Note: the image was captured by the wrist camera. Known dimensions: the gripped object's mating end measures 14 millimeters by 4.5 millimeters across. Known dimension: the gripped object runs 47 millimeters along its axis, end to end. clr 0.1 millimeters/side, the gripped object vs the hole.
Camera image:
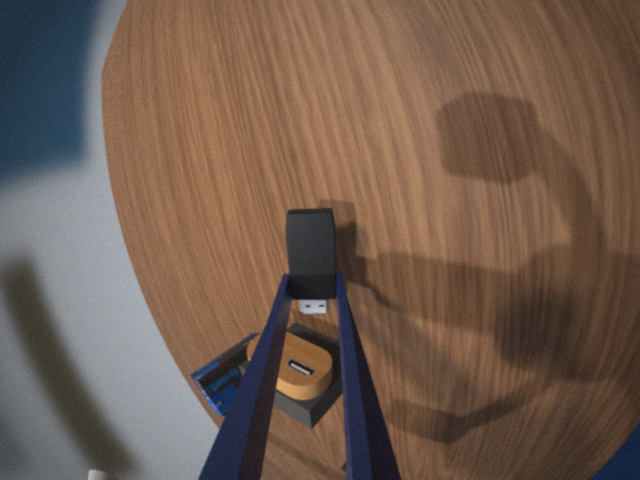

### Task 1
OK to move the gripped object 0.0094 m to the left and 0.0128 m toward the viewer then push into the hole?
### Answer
Not yet. Turn the gripped object 34° clockwise, as seen from its rear end. Then make that move, and push it straight in.
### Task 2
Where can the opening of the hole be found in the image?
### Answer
(300, 367)
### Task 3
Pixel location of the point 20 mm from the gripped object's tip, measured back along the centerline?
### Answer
(313, 272)
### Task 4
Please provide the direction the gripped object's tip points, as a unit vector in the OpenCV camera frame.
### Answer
[0.04, 0.95, 0.32]
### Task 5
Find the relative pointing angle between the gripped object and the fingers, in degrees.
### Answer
90
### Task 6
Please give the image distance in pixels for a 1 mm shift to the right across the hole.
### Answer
2.1
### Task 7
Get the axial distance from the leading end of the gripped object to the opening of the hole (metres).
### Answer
0.0248
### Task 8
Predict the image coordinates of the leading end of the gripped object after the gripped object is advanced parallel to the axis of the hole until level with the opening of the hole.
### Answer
(317, 348)
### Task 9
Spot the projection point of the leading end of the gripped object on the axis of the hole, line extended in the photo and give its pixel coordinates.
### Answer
(295, 329)
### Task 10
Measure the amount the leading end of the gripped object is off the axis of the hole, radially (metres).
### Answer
0.0159
